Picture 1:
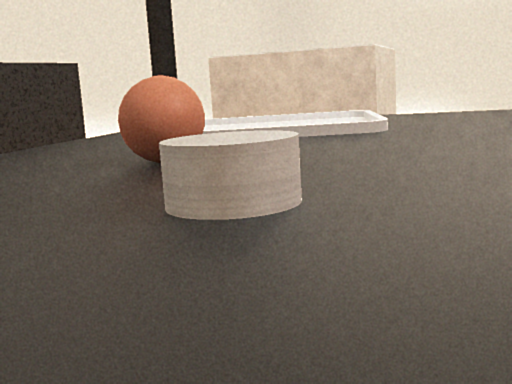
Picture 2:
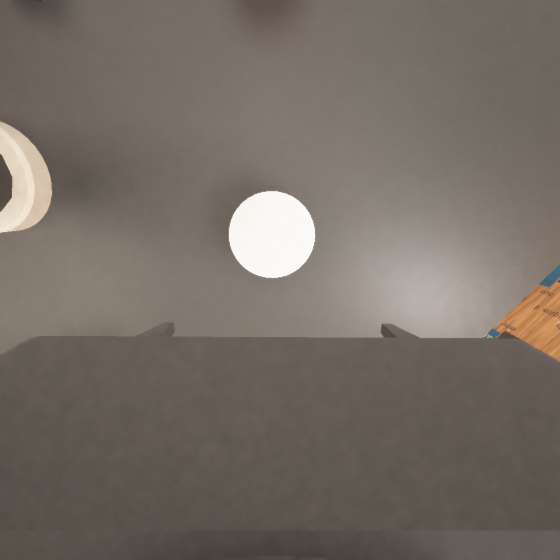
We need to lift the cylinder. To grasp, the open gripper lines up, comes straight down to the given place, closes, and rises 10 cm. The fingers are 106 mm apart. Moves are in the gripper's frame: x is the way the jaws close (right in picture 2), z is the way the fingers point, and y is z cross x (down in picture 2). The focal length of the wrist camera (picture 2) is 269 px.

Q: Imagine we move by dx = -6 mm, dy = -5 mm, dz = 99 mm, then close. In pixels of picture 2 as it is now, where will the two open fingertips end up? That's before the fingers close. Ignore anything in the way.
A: (210, 269) and (333, 270)

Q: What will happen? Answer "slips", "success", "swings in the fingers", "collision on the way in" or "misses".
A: slips

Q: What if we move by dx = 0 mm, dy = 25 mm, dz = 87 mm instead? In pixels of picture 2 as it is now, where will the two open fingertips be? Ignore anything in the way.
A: (215, 308) and (340, 308)

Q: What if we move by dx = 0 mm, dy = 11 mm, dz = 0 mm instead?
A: (176, 345) and (378, 346)

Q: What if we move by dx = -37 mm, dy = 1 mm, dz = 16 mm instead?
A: (118, 315) and (305, 316)

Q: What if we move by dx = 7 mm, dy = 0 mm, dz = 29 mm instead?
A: (202, 305) and (374, 306)
